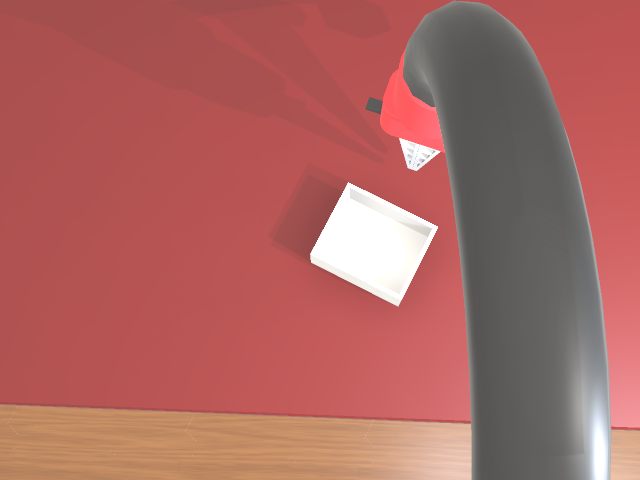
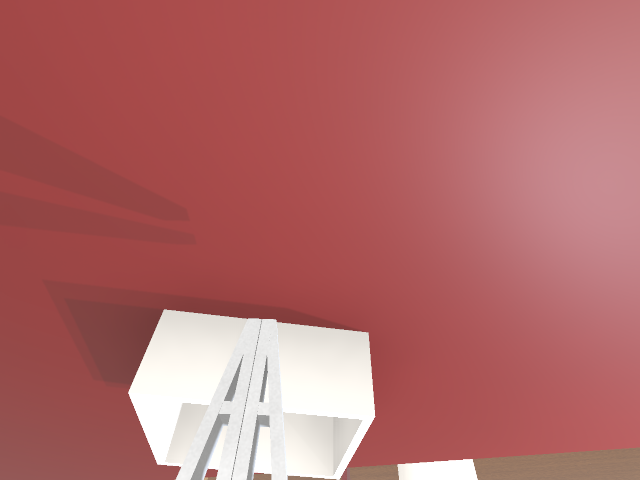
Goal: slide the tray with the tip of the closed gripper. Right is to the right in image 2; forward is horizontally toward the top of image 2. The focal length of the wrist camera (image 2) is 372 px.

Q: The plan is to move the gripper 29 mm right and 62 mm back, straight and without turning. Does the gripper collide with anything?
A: Yes

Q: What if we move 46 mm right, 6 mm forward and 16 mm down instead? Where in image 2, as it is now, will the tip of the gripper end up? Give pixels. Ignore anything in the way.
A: [400, 278]

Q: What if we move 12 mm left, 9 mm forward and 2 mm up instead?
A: [218, 309]

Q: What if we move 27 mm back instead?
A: [270, 367]

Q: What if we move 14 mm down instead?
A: [268, 289]
